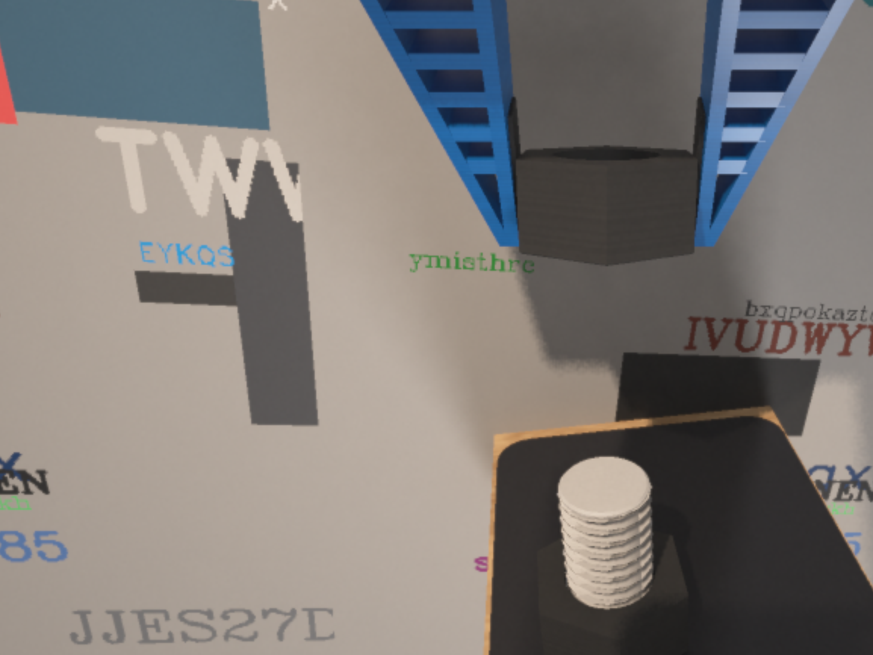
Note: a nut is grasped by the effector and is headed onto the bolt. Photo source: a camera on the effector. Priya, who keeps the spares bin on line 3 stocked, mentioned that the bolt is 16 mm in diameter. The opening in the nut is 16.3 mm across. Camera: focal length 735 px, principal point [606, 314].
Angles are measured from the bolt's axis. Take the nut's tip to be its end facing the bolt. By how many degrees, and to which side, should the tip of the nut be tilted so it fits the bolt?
3° to the right

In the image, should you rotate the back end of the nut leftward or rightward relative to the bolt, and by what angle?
Leftward, 3°

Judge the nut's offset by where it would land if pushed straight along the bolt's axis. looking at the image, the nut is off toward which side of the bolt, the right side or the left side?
the right side

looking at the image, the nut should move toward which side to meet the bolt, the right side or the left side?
the left side

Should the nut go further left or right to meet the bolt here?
left

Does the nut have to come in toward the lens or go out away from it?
in

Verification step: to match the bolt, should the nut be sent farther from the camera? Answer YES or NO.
NO

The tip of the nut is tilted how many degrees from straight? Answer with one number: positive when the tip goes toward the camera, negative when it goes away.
+8°
